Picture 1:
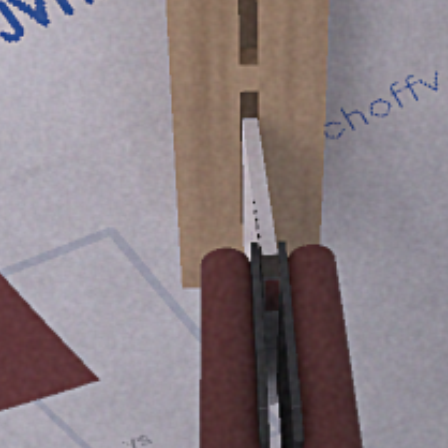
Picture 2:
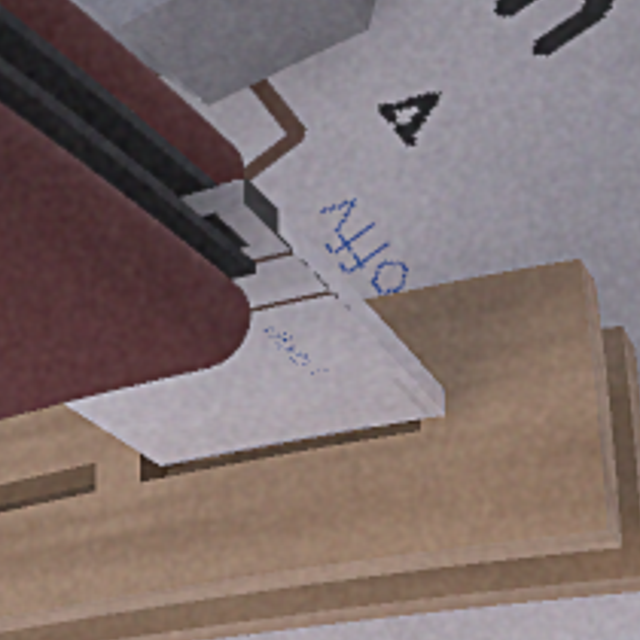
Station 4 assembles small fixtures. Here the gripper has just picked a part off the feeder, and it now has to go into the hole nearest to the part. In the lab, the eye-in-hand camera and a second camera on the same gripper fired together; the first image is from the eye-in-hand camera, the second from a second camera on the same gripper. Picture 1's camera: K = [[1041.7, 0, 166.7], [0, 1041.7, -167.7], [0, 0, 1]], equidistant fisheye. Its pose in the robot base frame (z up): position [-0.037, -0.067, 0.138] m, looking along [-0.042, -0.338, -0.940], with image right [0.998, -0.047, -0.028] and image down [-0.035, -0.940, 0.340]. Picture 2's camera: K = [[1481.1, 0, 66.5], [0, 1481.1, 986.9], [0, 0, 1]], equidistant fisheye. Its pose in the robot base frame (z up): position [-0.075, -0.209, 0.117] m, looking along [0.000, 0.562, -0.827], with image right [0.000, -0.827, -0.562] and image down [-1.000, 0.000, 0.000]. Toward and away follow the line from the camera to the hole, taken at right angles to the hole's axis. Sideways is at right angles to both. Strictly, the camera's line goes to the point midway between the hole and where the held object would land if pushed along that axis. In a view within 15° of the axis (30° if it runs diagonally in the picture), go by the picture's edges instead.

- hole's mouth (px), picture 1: [250, 160]
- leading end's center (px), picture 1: [250, 183]
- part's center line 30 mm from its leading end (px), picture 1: [269, 334]
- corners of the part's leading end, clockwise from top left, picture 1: [242, 117], [257, 116], [257, 242], [243, 243]
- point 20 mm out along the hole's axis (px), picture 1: [255, 253]
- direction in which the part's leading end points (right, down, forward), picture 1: [-0.01, -0.35, 0.94]
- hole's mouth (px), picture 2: [273, 440]
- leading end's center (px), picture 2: [298, 428]
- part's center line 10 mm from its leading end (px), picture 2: [238, 378]
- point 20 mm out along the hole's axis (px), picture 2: [140, 350]
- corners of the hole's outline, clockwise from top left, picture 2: [139, 452], [418, 398], [420, 430], [140, 482]
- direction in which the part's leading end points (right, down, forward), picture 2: [0.55, 0.04, 0.83]
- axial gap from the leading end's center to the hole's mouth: 1.6 mm
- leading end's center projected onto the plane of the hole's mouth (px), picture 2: [307, 435]
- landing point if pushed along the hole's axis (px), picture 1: [249, 176]

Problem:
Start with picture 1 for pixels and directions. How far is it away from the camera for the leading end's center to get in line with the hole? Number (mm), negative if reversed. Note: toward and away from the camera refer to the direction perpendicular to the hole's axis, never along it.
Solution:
-2.9

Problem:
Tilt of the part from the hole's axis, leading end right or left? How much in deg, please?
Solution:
left, 2°

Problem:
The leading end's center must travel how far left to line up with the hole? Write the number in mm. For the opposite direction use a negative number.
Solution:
-0.2

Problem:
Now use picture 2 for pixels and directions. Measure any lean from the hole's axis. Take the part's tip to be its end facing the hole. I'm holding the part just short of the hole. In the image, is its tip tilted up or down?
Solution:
Down

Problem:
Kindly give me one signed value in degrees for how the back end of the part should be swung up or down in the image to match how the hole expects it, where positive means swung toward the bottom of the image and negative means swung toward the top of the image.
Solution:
+2°
